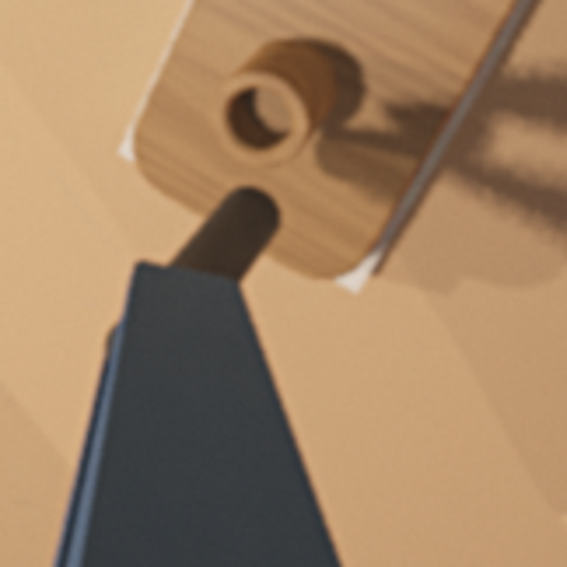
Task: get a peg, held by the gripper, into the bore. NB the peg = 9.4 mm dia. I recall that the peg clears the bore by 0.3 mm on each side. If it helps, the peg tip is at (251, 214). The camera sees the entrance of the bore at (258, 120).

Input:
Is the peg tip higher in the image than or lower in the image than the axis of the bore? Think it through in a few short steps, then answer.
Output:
Tip at (251, 214), bore at (258, 120)
Gap along the axis ≈ 8.3 mm
Pushed straight in, it lands at (268, 191)
Its miss has a component of 69.1 px down in the image
Scale that way ≈ 6.14 px/mm
Offset = 69.1 / 6.14 = 11.3 mm
Answer: Lower
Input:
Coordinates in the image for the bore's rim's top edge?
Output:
(259, 89)
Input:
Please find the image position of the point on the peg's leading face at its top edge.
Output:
(251, 185)
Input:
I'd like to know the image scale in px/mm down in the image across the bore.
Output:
6.3
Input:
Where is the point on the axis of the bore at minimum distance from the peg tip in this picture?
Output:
(240, 141)
